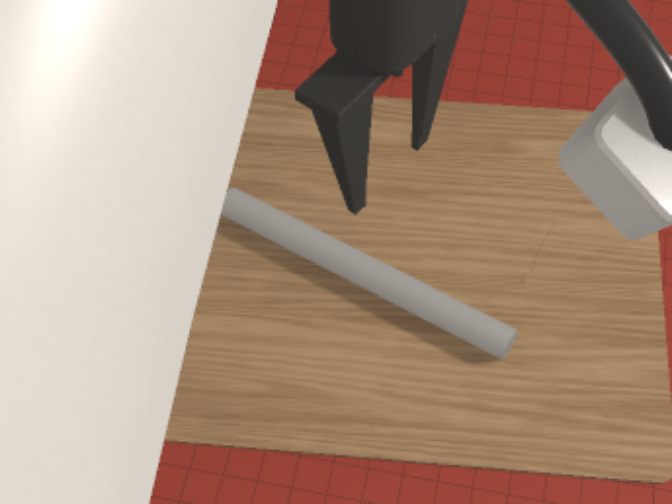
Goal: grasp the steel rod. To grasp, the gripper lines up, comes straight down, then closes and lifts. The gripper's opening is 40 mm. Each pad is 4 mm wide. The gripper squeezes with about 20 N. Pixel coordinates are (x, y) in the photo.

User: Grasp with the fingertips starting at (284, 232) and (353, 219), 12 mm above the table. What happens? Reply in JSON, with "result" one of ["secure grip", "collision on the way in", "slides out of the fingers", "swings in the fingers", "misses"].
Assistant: {"result": "collision on the way in"}
